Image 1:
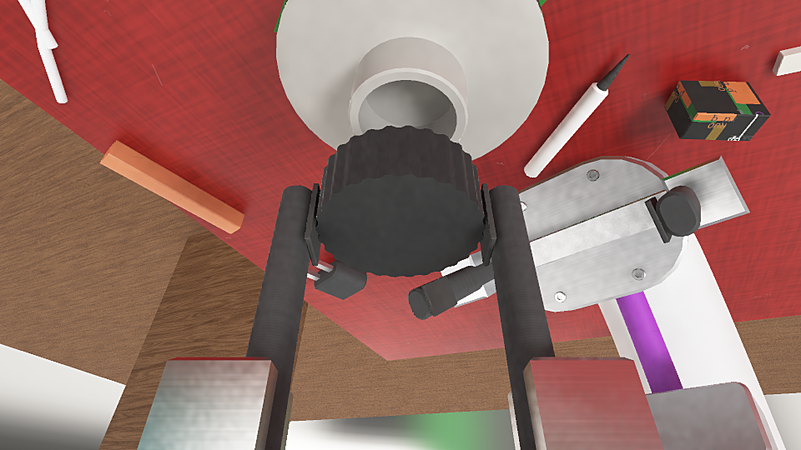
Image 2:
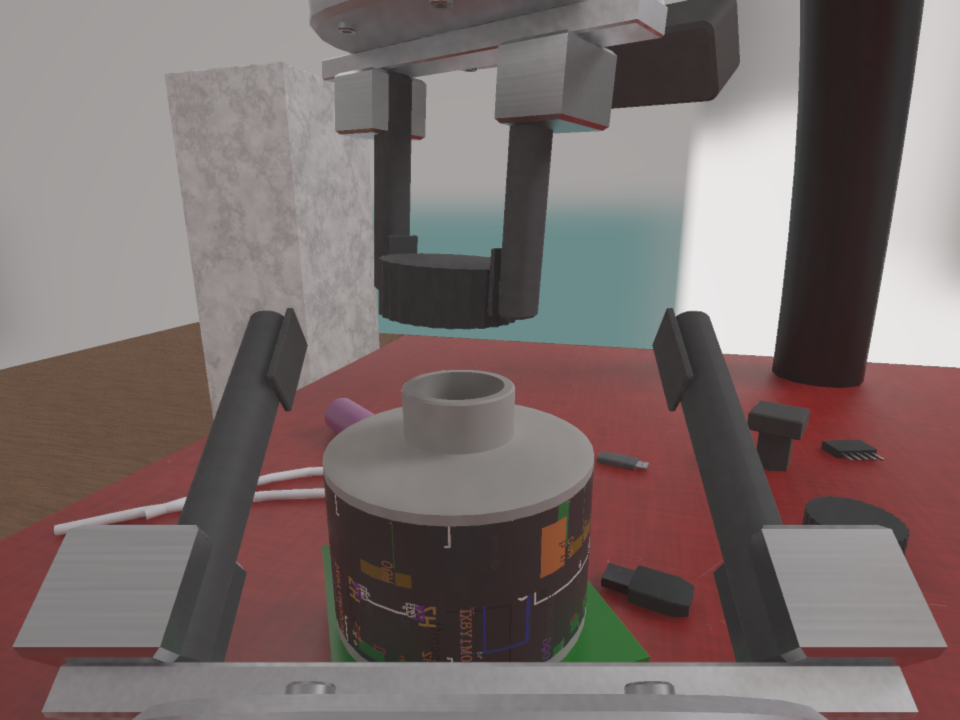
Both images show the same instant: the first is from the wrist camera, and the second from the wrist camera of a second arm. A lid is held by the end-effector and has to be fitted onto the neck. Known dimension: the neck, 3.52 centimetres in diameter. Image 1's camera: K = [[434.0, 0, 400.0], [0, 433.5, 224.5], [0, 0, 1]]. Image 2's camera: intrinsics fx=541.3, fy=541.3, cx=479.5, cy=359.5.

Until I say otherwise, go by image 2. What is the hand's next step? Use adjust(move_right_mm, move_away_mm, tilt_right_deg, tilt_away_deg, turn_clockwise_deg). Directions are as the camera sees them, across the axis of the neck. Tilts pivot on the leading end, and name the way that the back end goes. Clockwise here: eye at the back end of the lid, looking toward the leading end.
adjust(2.5, 1.4, -3, 1, 0)
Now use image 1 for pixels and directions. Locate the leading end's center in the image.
[400, 186]
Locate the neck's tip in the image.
[407, 122]
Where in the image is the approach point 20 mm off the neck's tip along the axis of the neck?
[404, 172]
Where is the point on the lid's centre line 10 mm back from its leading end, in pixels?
[400, 215]
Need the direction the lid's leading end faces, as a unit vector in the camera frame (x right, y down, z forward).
[0.00, -0.79, 0.61]
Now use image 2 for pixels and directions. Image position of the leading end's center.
[448, 313]
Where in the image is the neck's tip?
[458, 384]
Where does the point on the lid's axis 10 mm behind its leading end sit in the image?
[450, 280]
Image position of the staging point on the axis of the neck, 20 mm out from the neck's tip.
[457, 321]
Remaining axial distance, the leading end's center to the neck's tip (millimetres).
22.7 mm
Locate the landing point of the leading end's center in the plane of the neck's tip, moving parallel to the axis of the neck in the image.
[450, 386]
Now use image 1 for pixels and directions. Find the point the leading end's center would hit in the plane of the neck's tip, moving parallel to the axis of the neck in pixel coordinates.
[404, 129]
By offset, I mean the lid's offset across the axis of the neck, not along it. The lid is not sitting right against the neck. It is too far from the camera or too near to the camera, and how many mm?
Too far from the camera, by 2.8 mm.
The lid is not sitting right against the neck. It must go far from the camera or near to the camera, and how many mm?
Near to the camera, by 2.8 mm.
